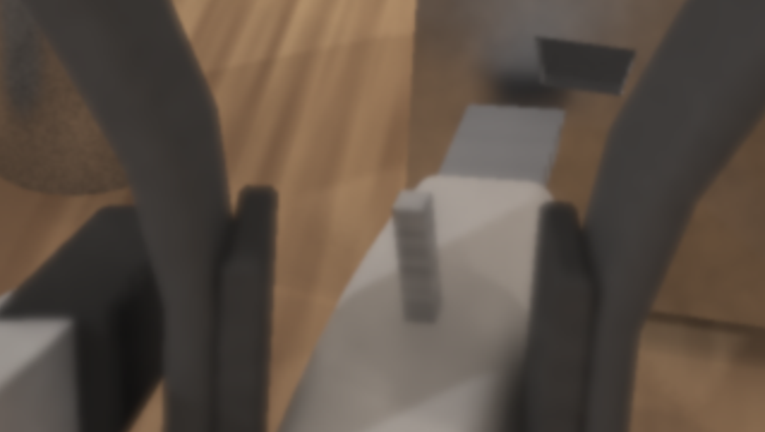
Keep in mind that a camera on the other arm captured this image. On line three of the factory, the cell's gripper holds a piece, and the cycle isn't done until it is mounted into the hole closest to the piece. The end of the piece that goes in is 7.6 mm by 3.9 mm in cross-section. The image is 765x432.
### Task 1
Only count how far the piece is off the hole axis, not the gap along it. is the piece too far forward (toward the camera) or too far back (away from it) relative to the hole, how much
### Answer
too far back, 5 mm
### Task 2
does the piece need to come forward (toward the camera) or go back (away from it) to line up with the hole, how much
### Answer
forward, 5 mm
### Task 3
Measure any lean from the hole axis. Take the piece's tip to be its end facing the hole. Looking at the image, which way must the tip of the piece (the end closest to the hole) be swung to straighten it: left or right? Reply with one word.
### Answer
left
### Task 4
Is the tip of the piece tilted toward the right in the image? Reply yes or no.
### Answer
yes
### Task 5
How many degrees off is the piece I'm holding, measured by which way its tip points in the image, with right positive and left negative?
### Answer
2°
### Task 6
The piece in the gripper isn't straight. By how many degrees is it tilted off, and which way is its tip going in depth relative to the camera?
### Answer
3°, tip toward the camera
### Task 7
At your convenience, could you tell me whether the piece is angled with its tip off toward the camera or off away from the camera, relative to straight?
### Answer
Toward
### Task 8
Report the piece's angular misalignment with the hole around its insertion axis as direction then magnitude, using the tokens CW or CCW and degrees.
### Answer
CCW 7
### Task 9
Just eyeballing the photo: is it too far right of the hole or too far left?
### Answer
It's too far left.
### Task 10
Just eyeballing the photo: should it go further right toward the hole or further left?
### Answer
It should go further right.
